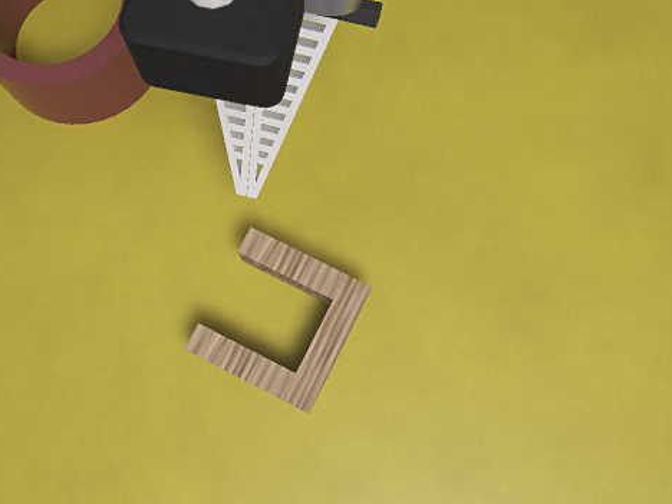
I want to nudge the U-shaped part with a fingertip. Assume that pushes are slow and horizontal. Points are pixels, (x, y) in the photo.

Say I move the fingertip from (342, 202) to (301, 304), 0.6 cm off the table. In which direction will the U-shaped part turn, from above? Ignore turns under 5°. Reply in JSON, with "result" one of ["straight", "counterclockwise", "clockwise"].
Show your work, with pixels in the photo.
In the photo, it goes mostly down.
The center of mass is at (291, 326).
The push's line passes through the center of mass.
Pushing down, through the center of mass, slides it with almost no turn.
Answer: {"result": "straight"}
